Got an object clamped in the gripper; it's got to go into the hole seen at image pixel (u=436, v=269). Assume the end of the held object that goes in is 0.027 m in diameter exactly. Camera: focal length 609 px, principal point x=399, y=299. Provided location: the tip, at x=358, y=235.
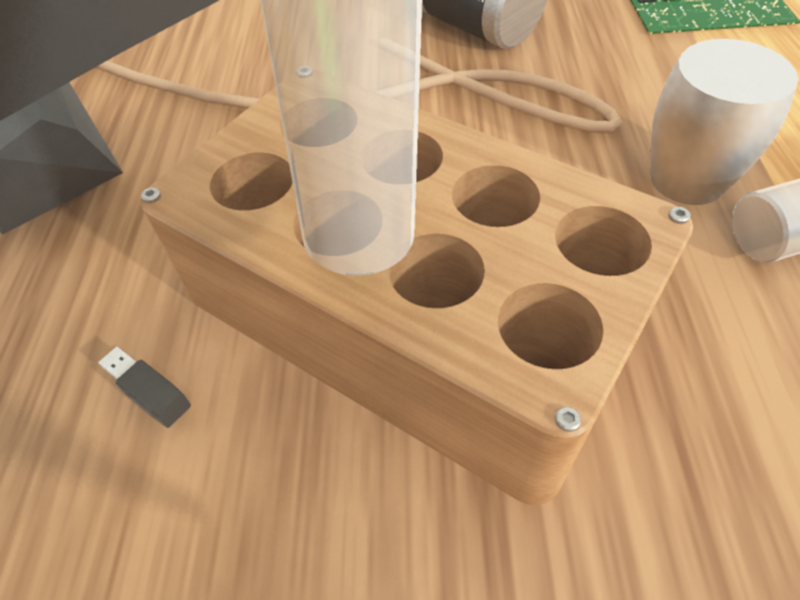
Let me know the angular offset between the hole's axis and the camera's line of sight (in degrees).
39 degrees
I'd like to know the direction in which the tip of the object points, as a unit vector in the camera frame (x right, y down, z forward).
[0.00, 0.61, 0.79]
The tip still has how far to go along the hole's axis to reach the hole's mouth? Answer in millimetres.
27 mm
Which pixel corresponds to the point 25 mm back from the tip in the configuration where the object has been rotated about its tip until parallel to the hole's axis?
x=347, y=155
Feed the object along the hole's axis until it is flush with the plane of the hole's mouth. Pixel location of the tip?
x=367, y=300
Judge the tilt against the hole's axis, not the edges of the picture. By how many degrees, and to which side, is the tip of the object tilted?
2° to the left
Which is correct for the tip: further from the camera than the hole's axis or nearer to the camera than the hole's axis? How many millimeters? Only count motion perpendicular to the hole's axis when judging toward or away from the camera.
nearer, 10 mm
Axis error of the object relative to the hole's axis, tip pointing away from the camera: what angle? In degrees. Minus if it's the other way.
-1
